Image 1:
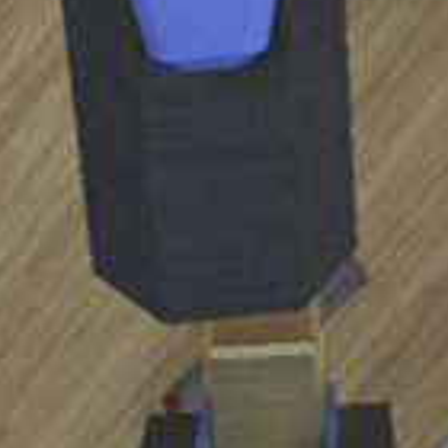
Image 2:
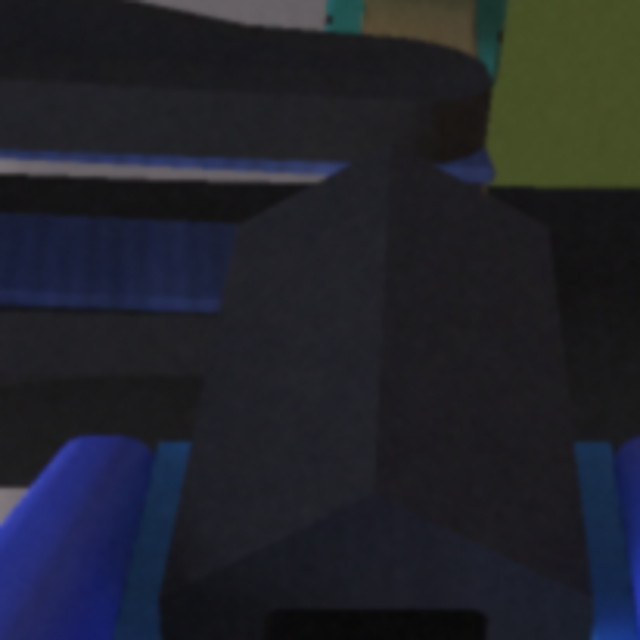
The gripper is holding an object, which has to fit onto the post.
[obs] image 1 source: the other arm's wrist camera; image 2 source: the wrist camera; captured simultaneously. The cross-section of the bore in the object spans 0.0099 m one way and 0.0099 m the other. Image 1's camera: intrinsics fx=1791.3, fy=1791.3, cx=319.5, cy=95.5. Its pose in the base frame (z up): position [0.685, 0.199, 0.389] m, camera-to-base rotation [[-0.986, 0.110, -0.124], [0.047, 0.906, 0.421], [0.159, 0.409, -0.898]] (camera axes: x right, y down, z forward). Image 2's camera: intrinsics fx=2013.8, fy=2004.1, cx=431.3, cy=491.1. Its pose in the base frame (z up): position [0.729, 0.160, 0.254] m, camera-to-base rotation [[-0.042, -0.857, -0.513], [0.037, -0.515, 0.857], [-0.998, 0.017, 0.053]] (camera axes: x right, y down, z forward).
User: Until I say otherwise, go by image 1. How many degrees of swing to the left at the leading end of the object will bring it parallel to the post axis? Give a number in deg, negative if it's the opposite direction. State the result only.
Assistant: 0
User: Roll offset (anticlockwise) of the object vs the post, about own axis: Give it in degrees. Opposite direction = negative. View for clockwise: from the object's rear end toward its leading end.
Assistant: 6
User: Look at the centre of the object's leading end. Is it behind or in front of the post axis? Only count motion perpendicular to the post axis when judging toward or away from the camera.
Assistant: in front
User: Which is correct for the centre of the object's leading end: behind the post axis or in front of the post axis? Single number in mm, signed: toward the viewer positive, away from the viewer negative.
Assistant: 1
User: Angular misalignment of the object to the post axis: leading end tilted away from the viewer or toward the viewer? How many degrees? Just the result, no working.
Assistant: 0 degrees
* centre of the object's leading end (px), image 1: [226, 263]
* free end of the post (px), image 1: [261, 319]
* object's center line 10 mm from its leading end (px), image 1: [217, 151]
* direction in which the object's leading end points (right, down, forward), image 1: [0.05, 0.92, 0.39]
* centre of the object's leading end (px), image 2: [393, 305]
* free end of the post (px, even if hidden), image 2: [408, 300]
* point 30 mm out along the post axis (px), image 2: [403, 548]
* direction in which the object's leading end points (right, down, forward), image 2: [0.00, -0.51, 0.86]
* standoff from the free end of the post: 6 mm
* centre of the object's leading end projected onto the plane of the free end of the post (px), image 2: [394, 264]
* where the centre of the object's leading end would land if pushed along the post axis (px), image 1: [231, 328]
